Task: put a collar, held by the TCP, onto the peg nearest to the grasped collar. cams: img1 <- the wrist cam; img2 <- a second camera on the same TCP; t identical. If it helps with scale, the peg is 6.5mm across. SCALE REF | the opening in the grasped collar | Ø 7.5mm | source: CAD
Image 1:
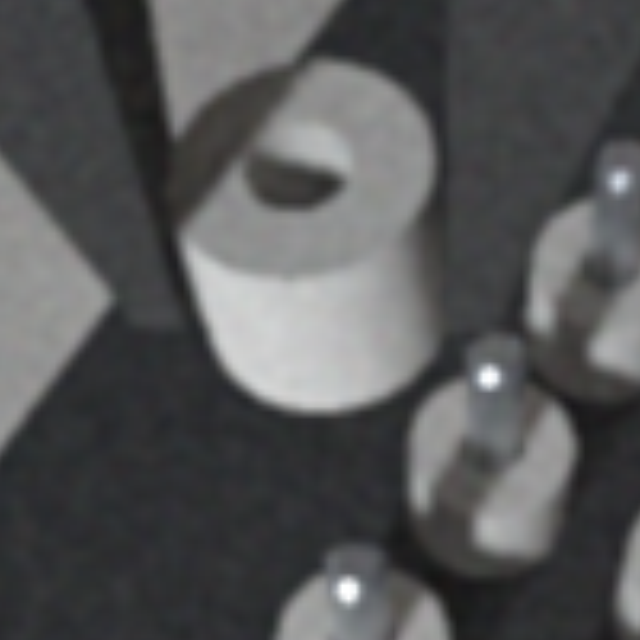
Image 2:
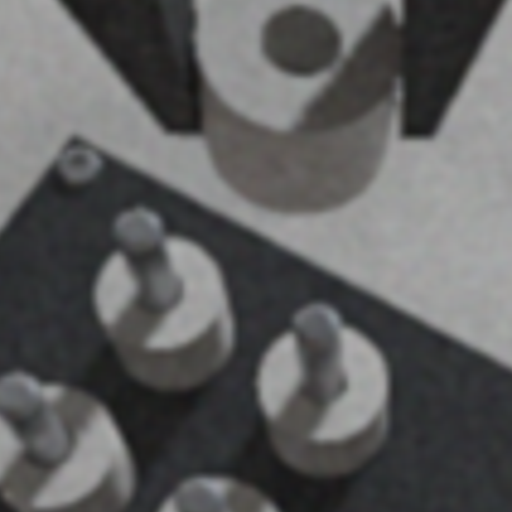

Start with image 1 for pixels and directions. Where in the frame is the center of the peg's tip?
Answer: [356, 564]

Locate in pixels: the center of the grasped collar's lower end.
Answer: [331, 308]

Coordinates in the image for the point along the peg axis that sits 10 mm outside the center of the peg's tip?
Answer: [351, 514]

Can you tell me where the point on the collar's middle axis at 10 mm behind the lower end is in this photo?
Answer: [309, 216]

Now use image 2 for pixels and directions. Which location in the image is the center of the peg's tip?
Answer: [316, 324]

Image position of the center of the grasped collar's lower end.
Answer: [296, 134]

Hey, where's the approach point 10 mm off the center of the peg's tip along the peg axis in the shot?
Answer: [311, 286]

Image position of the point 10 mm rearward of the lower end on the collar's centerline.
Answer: [299, 73]

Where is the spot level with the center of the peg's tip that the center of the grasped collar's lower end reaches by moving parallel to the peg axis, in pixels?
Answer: [317, 324]

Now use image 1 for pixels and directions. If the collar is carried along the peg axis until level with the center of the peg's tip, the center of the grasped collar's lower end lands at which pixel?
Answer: [354, 564]

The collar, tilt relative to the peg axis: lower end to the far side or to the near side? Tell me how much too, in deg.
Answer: 3° to the near side

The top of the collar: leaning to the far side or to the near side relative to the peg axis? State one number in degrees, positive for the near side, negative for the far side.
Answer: -3
